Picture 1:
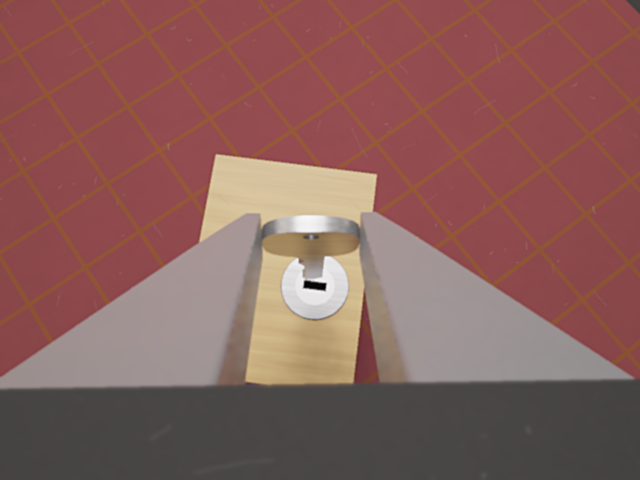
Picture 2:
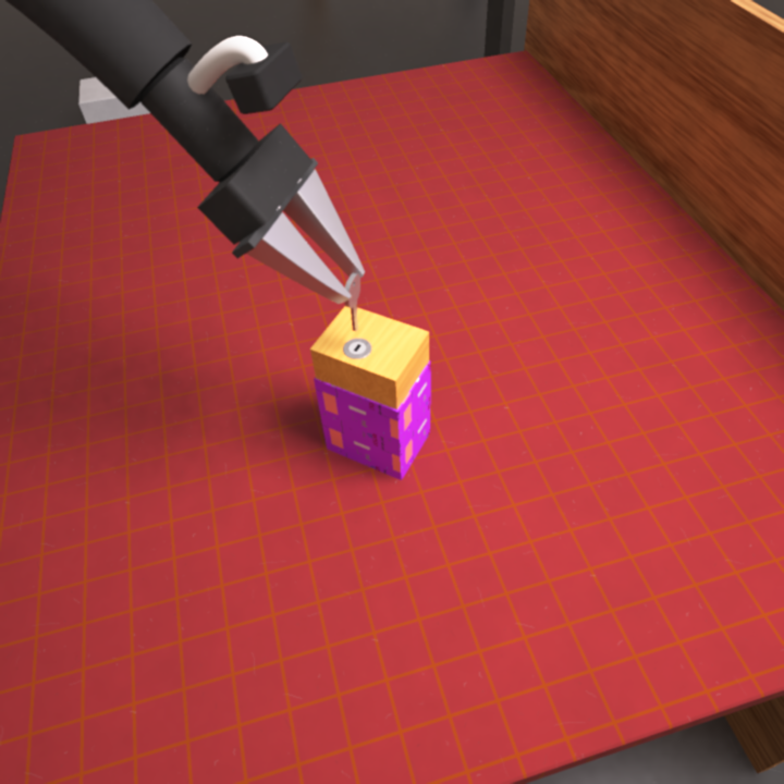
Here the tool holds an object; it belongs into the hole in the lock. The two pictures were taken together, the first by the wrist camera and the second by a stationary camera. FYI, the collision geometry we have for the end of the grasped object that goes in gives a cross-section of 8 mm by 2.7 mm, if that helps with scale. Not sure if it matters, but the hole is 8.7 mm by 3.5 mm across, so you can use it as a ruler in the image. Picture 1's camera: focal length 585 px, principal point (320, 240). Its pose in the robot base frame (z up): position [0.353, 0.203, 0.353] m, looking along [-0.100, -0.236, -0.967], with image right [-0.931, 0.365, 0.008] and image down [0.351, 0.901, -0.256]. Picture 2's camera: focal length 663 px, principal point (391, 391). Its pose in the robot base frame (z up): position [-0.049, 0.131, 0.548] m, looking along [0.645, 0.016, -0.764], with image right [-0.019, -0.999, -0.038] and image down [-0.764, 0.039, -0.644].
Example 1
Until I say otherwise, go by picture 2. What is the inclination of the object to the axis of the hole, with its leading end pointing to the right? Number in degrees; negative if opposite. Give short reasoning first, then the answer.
Leading end at (356, 330)
50 mm back along its center line: (351, 284)
If it were straight, that would be at (350, 283)
The difference has a component of 0.9 px to the right
At about 1.31 px/mm, that's 0.9 / 1.31 = 0.7 mm
Its top leans asin(0.7 / 50) = 1° that way, so its leading end points to the left
So: -1
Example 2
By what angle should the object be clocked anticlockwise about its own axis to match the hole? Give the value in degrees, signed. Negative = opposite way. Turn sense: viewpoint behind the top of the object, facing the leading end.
-8
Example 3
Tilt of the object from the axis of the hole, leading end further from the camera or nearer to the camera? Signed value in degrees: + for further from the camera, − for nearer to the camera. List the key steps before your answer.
Leading end at (356, 330)
50 mm back along its center line: (351, 284)
If it were straight, that would be at (350, 283)
The difference has a component of 0.9 px nearer to the camera
At about 0.86 px/mm, that's 0.9 / 0.86 = 1.0 mm
Its top leans asin(1.0 / 50) = 1° that way, so its leading end points further from the camera
So: 1
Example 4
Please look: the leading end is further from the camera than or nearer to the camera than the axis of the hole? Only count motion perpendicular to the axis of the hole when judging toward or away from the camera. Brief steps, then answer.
Leading end at (356, 330), hole at (357, 348)
Gap along the axis ≈ 19.4 mm
Pushed straight in, it lands at (357, 346)
Its miss has a component of 1.2 px further from the camera
Scale that way ≈ 0.85 px/mm
Offset = 1.2 / 0.85 = 1.4 mm
So: Further
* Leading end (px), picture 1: (310, 275)
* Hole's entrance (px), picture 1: (314, 285)
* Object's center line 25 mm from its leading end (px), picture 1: (310, 256)
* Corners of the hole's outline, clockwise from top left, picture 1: (303, 279), (327, 282), (326, 292), (302, 288)
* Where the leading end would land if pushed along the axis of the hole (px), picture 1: (310, 286)
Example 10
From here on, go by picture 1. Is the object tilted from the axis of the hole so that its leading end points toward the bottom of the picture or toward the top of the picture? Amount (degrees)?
1° down
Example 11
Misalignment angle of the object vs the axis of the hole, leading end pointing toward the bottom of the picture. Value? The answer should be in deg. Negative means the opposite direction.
1
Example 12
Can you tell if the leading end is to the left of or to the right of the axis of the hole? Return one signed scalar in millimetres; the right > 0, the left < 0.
-1.5
